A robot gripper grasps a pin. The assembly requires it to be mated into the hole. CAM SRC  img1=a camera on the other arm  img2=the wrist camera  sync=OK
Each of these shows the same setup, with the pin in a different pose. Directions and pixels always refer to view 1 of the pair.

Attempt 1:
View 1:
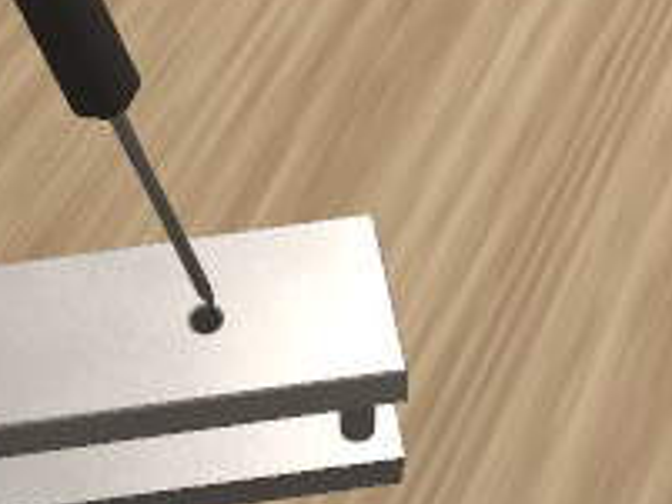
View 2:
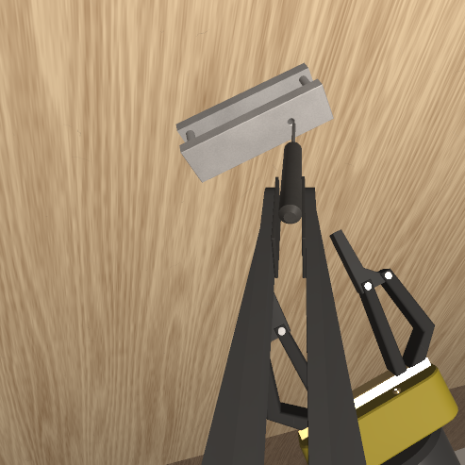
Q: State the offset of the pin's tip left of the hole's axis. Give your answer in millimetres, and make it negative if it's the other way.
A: -1.2

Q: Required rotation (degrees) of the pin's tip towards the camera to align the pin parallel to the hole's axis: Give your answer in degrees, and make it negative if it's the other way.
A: -15.8
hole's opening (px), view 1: (205, 319)

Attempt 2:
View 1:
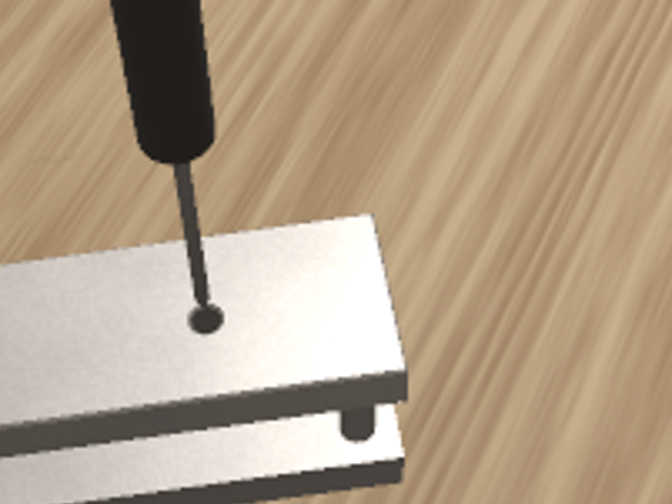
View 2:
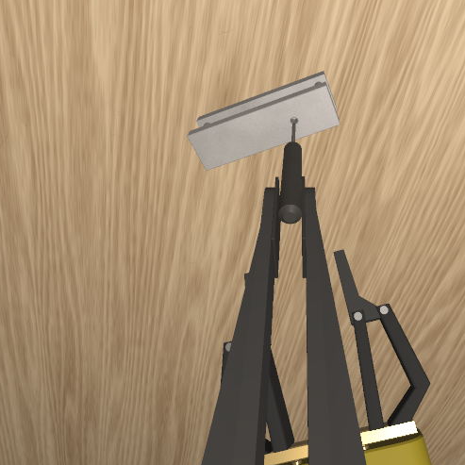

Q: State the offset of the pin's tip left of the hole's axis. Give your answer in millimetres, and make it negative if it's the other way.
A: 0.0

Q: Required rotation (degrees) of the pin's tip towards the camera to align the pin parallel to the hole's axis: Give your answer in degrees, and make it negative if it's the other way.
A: 0.0
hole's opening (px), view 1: (205, 319)

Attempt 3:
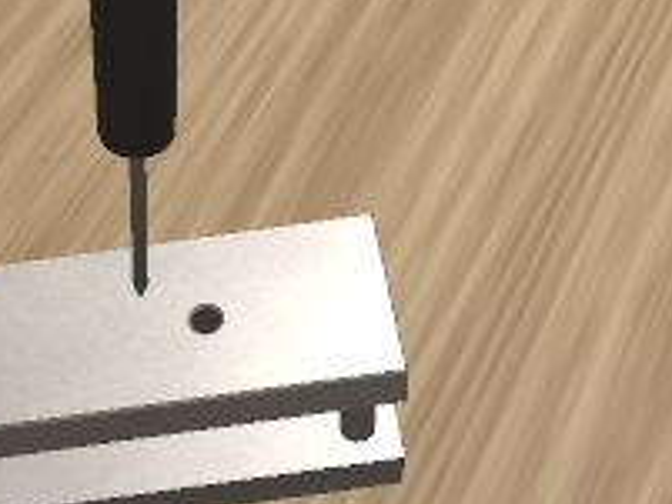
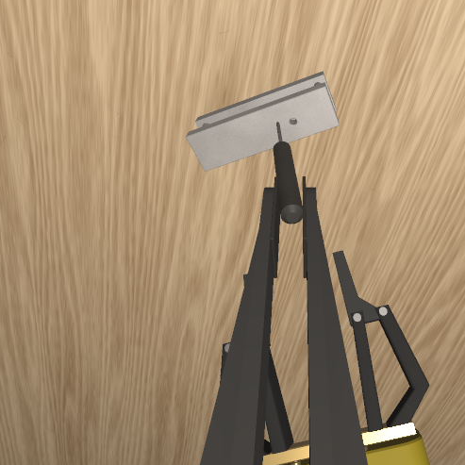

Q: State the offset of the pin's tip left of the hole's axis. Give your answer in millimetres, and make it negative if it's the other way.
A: +7.6

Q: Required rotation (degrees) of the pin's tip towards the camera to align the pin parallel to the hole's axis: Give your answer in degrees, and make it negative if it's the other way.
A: +2.7
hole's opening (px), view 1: (205, 319)

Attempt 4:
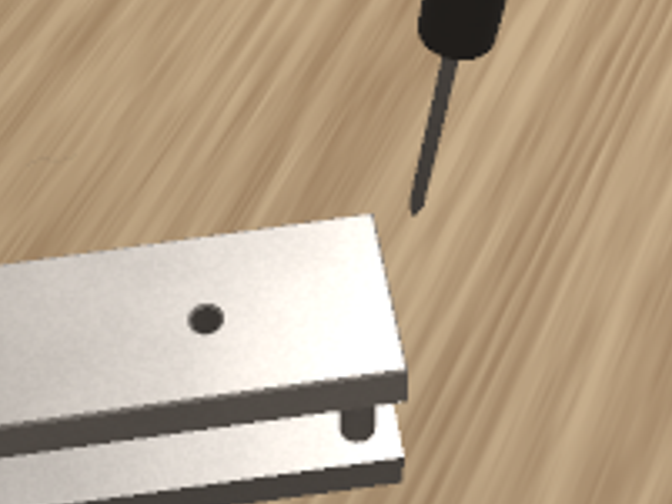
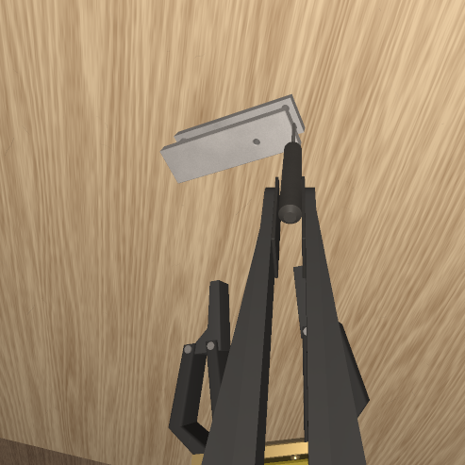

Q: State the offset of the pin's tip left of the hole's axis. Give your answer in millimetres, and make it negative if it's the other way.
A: -27.0

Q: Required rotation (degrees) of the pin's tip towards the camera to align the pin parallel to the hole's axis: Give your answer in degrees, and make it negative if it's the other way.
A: +1.3
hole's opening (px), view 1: (205, 319)

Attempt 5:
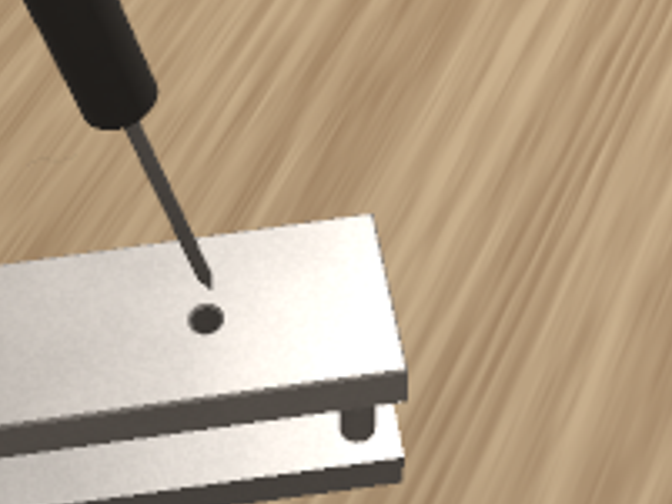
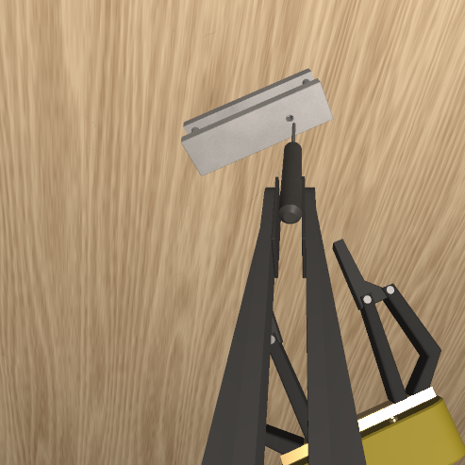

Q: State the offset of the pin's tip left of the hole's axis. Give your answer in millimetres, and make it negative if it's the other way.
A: -1.2

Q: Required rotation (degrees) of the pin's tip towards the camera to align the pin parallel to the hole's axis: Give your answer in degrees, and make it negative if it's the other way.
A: -4.4
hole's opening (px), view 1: (205, 319)

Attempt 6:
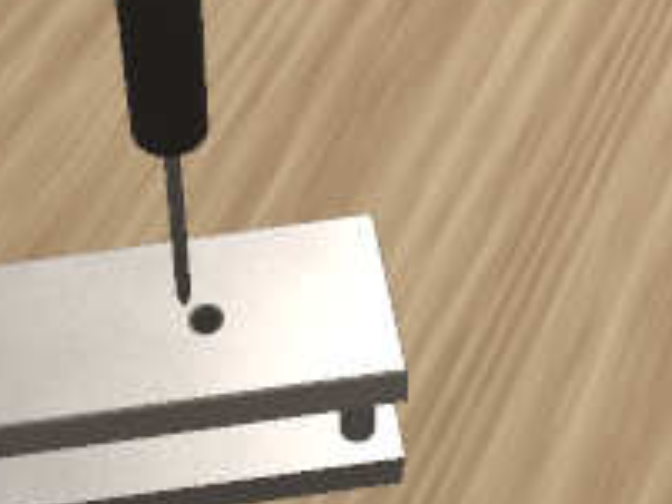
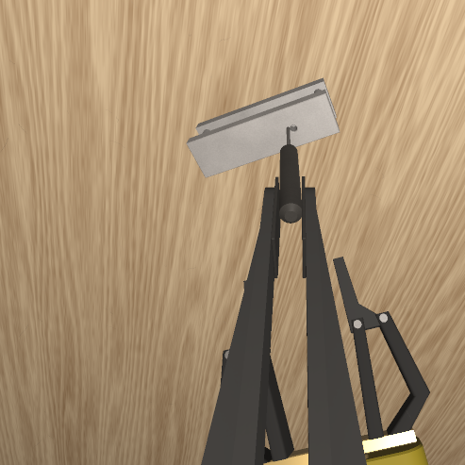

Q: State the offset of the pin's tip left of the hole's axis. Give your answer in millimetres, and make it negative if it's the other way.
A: +2.4

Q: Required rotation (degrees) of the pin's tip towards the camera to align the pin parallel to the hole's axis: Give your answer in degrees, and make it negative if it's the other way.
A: -0.8
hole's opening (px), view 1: (205, 319)
